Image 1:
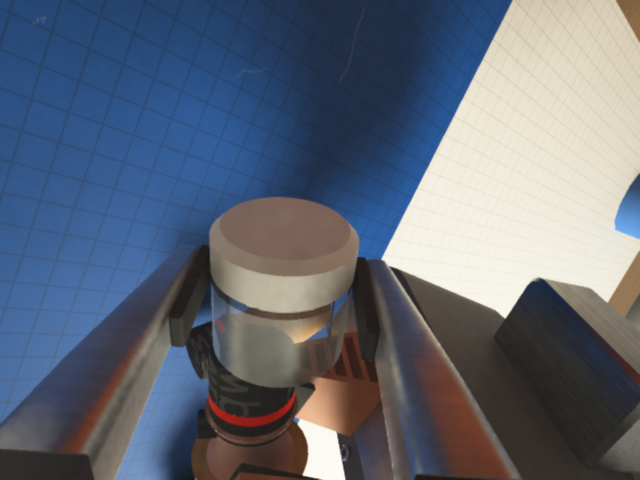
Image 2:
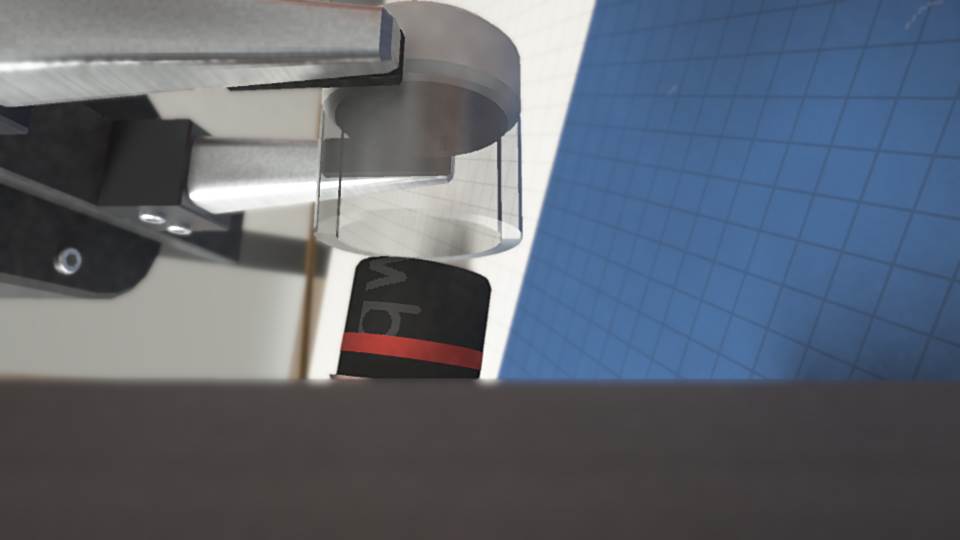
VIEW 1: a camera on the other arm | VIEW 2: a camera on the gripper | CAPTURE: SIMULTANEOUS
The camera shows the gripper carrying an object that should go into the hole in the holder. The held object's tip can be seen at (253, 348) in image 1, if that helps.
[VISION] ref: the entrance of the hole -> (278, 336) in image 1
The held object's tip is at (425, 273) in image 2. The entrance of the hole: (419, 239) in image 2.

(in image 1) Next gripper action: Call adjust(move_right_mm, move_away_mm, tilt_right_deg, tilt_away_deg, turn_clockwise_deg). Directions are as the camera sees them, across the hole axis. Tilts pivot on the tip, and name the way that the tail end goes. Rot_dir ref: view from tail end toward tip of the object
adjust(5.6, 0.1, -1, 8, 0)
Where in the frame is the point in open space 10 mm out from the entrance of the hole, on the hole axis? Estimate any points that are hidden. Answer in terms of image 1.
(276, 367)
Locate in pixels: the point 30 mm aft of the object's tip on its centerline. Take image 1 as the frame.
(251, 444)
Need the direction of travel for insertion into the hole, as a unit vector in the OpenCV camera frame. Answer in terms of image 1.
[0.09, -0.86, -0.50]
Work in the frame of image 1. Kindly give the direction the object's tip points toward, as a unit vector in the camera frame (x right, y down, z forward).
[0.07, -0.92, -0.38]
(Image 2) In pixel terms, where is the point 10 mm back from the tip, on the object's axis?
(414, 339)
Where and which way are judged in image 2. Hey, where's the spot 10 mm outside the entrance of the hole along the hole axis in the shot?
(418, 309)
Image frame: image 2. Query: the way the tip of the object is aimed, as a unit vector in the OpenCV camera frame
[0.13, -0.97, 0.20]
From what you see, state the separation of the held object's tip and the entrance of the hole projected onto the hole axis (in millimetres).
4 mm
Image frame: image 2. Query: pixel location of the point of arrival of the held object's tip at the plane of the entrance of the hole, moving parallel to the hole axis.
(425, 248)
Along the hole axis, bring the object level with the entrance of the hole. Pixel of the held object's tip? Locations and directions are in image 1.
(253, 336)
